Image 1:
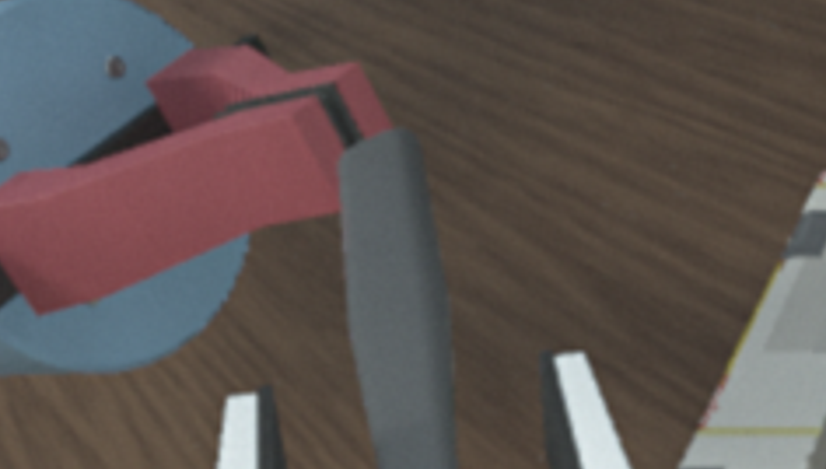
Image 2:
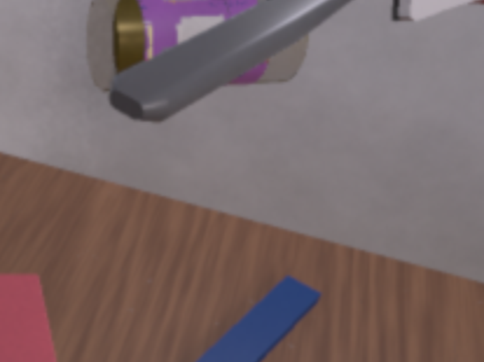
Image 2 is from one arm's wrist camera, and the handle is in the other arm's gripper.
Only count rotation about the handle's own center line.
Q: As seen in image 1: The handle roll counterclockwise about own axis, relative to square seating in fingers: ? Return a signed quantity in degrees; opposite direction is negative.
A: 19
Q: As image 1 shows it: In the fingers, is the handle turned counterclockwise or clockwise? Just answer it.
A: counterclockwise
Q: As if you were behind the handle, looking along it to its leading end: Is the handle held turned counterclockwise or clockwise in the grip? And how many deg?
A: 19° counterclockwise
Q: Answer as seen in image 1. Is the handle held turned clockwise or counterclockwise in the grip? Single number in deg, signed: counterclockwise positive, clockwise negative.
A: 19
